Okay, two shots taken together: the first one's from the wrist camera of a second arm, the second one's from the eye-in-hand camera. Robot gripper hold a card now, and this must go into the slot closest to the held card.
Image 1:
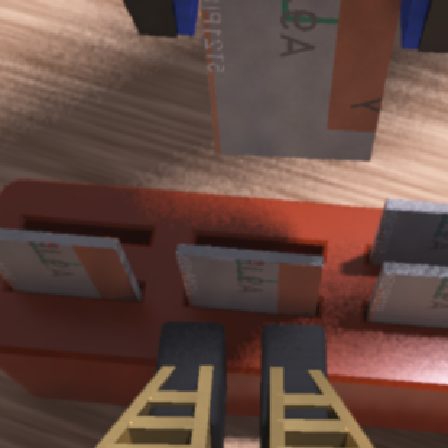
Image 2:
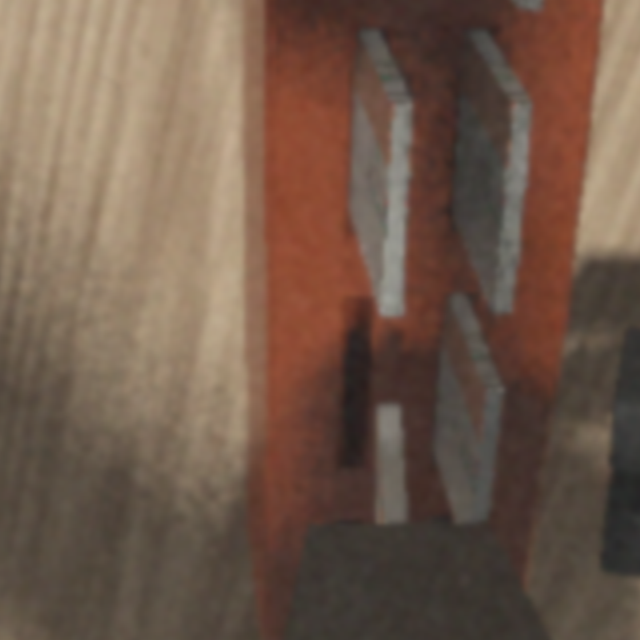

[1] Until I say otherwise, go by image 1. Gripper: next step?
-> Tilt the card's rear end 7 degrees to the near side, pivoting on its leading end. Roll it 2 degrees clockwise, as seen from its rear end. Move the card 5.7 mm left and 0.8 mm to the near side. Then guide it straight in.
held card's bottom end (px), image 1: (293, 153)
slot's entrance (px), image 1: (259, 245)
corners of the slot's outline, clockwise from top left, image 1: (195, 232), (324, 243), (322, 258), (193, 247)
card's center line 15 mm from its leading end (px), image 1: (296, 76)
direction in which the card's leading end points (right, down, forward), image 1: [-0.03, 0.45, 0.89]
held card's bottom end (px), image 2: (386, 498)
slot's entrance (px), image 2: (357, 388)
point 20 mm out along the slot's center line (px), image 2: (382, 487)
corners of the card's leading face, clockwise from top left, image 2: (378, 404), (399, 404), (394, 583), (375, 583)
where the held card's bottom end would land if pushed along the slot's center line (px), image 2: (349, 350)
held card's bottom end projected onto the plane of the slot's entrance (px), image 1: (288, 242)
